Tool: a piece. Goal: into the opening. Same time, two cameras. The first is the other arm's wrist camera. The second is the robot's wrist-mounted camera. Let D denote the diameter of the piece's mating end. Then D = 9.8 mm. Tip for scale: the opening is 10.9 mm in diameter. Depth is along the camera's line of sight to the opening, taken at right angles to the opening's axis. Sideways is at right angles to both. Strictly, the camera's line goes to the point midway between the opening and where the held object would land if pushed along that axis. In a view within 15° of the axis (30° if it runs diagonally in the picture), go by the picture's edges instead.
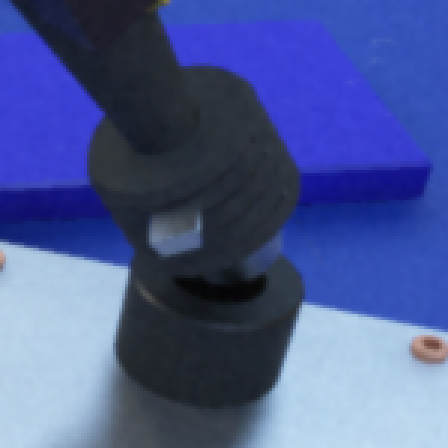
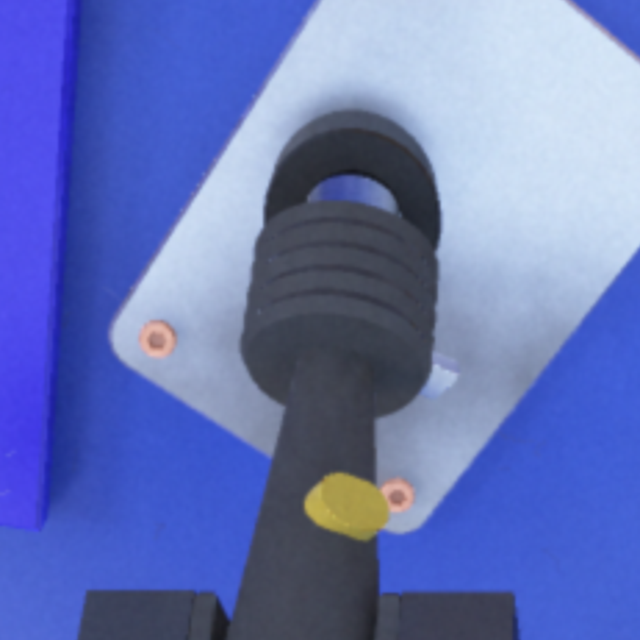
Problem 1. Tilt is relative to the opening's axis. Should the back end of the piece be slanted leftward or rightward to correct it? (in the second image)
It should be slanted rightward.

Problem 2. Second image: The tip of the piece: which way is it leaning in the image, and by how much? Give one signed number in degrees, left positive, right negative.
-6°

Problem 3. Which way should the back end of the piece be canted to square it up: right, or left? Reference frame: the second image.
It should be canted right.

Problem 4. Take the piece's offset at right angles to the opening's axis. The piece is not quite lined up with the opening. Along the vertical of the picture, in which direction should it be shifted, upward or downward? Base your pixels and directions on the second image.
Downward

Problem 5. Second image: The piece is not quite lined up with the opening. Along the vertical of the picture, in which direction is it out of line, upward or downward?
Upward

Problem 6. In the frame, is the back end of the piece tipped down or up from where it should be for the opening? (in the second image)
down

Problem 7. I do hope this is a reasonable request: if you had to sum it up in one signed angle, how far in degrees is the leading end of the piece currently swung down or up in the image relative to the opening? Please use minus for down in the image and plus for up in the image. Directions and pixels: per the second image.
+35°
